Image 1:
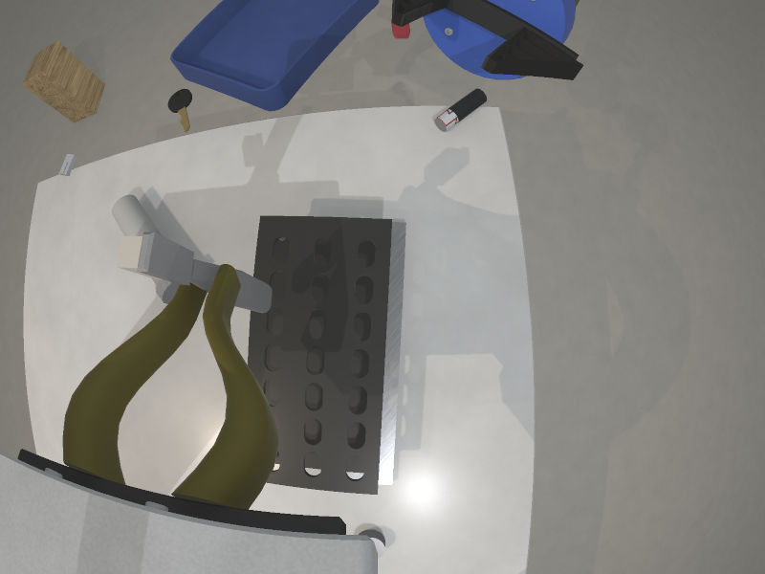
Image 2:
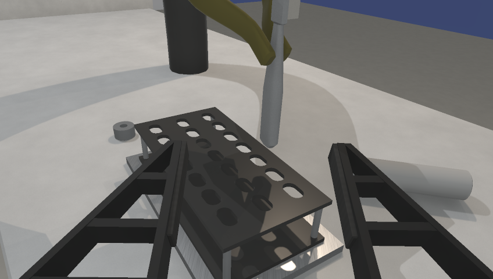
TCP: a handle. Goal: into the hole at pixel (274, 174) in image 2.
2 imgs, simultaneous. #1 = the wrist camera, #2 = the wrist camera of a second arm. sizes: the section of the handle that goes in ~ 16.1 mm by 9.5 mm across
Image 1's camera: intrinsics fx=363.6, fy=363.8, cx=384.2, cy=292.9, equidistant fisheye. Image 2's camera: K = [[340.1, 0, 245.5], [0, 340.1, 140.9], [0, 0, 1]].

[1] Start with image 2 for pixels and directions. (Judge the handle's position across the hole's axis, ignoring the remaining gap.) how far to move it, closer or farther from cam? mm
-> closer, 8.0 mm
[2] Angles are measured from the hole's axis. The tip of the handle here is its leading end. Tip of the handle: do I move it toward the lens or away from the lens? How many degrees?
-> Toward the lens, 2°
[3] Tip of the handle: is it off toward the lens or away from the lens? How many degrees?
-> Away from the lens, 2°
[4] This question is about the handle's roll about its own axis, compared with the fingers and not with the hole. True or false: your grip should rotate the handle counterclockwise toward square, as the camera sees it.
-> True
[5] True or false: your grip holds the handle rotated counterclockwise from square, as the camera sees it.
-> False
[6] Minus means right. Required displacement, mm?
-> -6.4 mm
